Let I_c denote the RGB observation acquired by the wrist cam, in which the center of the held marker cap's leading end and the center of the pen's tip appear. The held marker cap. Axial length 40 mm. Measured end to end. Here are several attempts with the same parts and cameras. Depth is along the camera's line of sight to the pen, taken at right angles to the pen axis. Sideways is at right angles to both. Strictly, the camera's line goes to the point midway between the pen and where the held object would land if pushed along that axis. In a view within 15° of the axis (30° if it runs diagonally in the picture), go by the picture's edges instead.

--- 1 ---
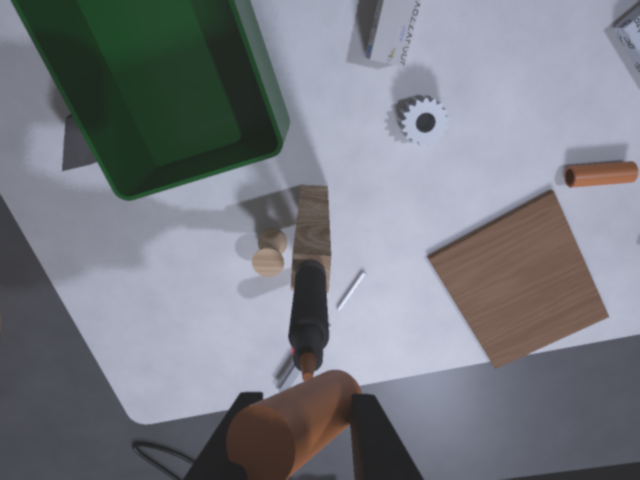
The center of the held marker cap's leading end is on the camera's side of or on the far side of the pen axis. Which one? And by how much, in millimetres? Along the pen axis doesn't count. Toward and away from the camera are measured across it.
Far side, 0.5 mm
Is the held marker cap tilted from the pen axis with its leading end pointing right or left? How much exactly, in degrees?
Right, 23 deg
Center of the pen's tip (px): [307, 377]
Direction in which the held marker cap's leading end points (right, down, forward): [0.38, 0.12, 0.92]

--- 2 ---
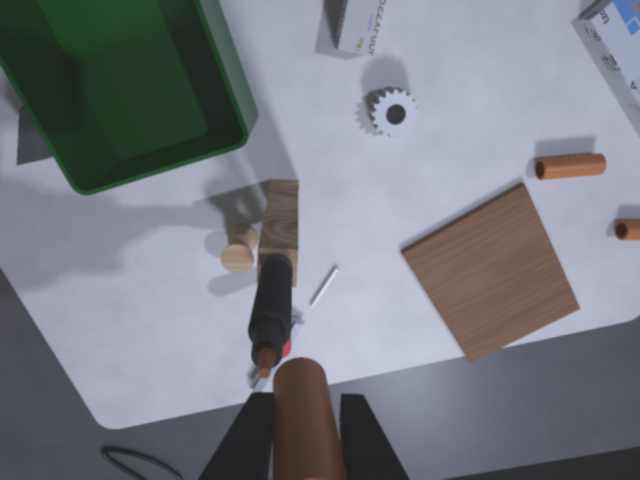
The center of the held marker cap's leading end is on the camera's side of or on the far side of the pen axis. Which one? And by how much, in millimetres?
Far side, 0.3 mm
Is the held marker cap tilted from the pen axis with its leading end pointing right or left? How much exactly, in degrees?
Left, 3 deg
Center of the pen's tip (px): [264, 373]
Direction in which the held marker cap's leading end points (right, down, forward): [-0.11, -0.25, 0.96]

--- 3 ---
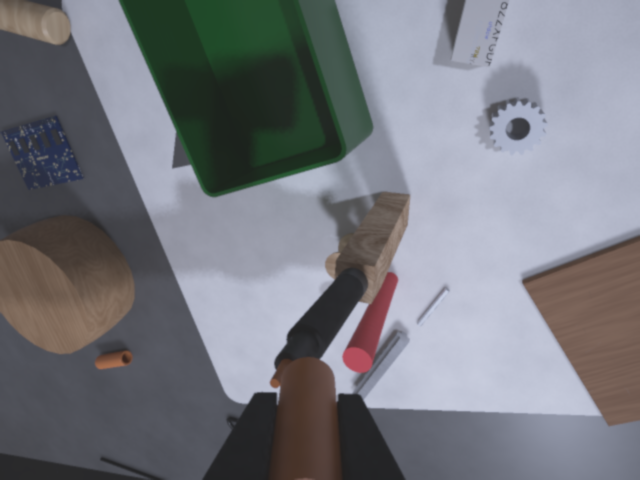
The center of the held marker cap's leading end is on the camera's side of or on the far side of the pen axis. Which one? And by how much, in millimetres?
Camera's side, 10.1 mm
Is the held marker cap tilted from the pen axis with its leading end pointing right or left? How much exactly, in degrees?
Left, 17 deg
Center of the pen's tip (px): [274, 383]
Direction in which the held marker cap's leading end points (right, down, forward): [-0.02, -0.25, 0.97]

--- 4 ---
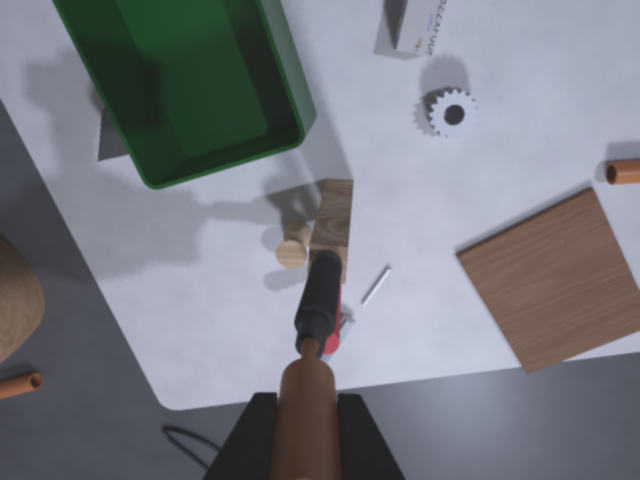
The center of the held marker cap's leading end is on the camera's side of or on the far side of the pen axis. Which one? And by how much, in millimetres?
Far side, 0.8 mm
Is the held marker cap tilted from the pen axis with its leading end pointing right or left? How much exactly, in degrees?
Left, 5 deg
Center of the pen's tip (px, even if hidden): [306, 362]
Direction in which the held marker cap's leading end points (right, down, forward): [-0.02, -0.25, 0.97]

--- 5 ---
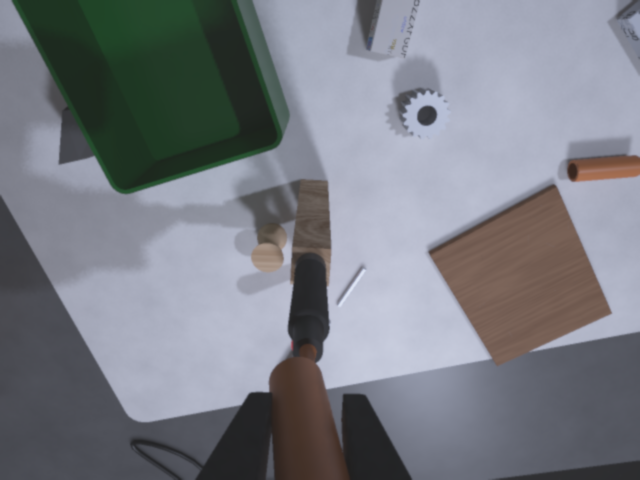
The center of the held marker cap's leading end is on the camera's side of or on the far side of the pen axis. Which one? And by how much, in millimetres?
Far side, 0.3 mm
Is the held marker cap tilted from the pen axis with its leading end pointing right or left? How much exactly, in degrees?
Left, 8 deg
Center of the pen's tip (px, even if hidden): [307, 369]
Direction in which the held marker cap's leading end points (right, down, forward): [-0.16, -0.27, 0.95]

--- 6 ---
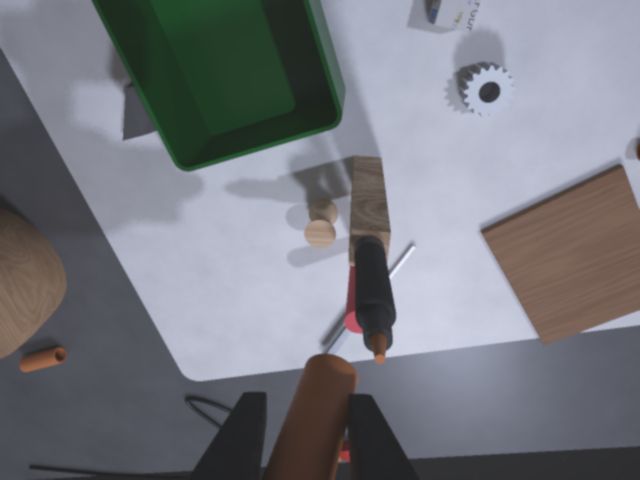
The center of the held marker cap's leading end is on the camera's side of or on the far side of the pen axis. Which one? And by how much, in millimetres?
Camera's side, 3.8 mm
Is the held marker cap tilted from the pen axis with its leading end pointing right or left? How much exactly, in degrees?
Right, 12 deg
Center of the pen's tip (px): [380, 359]
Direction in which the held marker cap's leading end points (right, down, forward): [0.25, -0.50, 0.83]

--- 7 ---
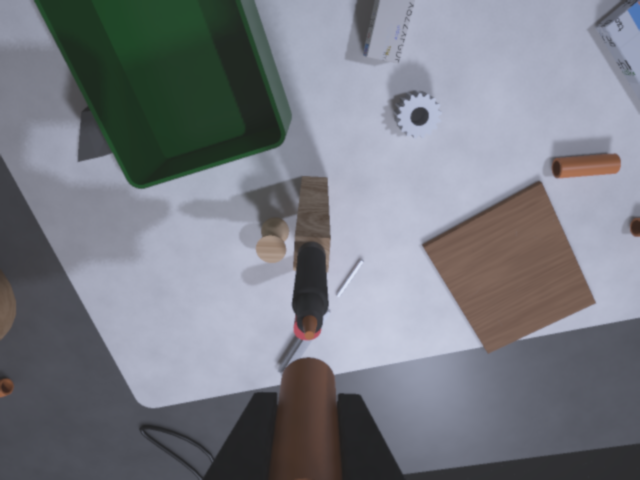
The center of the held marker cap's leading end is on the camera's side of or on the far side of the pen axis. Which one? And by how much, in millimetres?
0.0 mm
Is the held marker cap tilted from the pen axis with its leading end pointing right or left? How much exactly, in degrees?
0 deg
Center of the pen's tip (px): [309, 335]
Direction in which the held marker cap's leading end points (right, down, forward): [-0.02, -0.25, 0.97]
